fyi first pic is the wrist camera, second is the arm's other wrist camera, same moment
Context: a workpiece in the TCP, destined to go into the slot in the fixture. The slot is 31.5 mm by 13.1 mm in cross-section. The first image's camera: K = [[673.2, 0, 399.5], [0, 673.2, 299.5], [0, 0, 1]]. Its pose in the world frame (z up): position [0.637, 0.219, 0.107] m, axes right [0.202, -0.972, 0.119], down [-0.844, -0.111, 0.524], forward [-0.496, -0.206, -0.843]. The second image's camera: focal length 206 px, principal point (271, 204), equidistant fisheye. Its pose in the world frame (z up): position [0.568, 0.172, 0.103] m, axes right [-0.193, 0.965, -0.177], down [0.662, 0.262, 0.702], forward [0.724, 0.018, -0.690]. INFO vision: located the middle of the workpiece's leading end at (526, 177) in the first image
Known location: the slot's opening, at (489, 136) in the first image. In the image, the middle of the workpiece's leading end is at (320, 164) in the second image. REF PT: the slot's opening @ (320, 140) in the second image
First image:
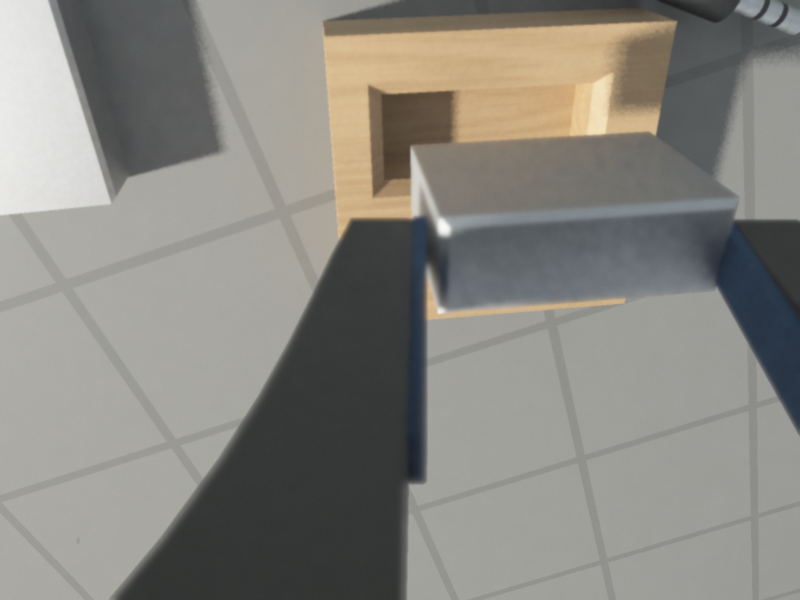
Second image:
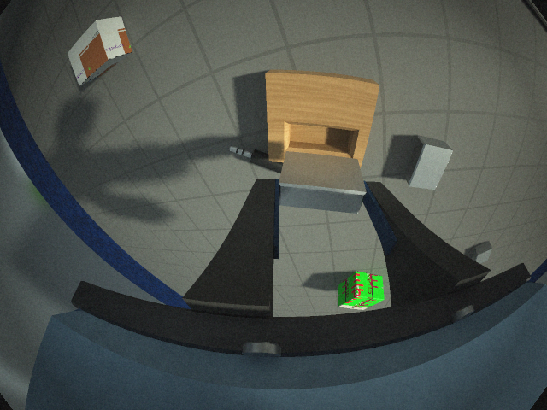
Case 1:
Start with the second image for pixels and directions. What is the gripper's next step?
Shift the workpiece 1.2 mm toward the camera. Then push it straight in.
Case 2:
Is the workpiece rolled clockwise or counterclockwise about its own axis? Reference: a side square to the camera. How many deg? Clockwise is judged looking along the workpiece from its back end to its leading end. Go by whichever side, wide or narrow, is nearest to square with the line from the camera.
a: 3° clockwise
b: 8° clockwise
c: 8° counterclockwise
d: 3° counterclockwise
b
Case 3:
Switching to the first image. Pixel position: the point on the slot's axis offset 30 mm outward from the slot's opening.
(552, 223)
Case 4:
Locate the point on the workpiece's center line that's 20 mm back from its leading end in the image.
(583, 253)
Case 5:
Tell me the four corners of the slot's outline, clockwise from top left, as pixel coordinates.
(382, 97), (598, 86), (587, 172), (385, 185)
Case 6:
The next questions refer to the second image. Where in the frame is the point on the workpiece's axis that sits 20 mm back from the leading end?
(321, 197)
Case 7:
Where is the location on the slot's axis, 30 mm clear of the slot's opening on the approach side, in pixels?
(321, 177)
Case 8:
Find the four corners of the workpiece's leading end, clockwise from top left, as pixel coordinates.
(288, 152), (355, 159), (350, 176), (287, 169)
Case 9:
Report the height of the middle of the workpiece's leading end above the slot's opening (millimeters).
19.2 mm
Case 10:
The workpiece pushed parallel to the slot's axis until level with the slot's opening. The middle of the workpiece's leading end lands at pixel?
(320, 142)
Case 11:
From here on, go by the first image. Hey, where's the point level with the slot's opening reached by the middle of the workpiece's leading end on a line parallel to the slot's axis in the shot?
(490, 129)
